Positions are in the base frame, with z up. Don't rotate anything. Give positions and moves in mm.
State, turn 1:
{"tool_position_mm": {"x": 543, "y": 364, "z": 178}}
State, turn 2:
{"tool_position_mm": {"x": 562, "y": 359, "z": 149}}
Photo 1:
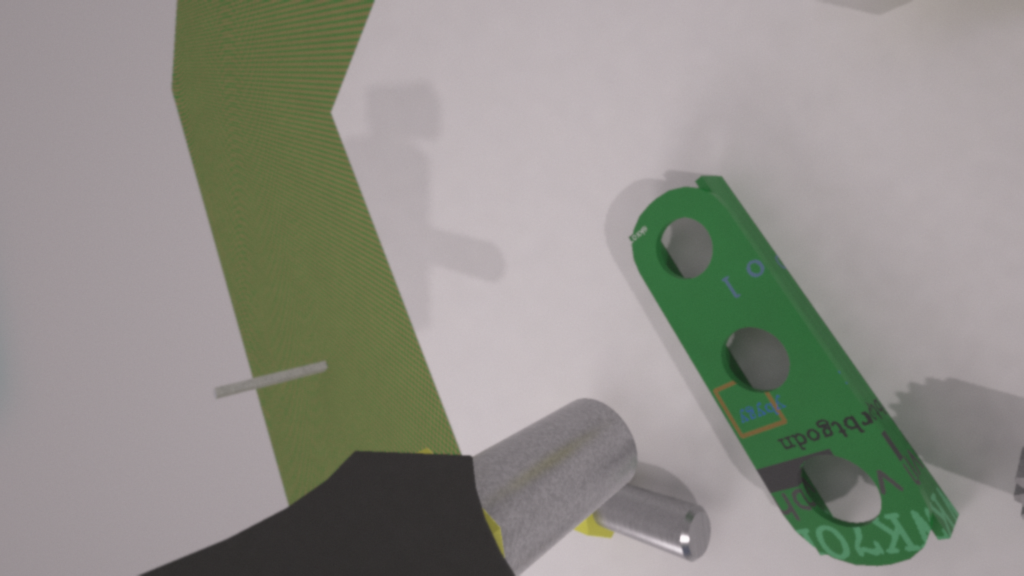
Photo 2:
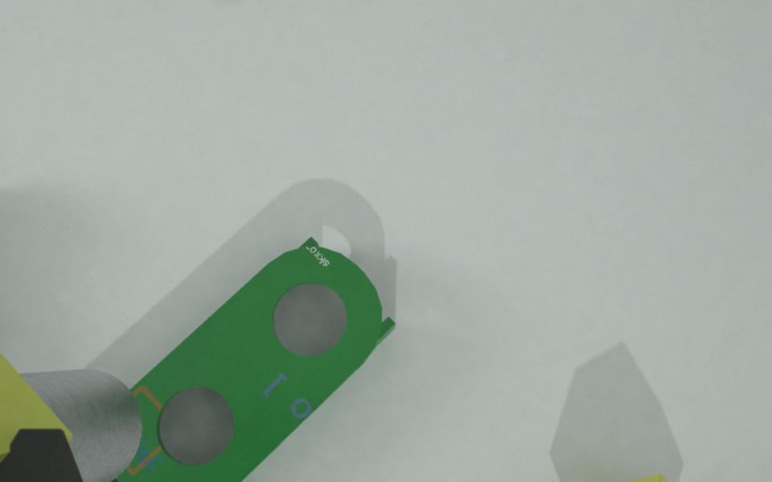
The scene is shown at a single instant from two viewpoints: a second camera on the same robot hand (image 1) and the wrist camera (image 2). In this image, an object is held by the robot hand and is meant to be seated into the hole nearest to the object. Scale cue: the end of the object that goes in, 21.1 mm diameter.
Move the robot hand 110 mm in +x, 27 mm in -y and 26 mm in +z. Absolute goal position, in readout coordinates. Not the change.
{"x": 672, "y": 332, "z": 175}

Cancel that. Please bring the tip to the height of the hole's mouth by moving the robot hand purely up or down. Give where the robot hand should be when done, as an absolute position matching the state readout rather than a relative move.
{"x": 562, "y": 359, "z": 70}
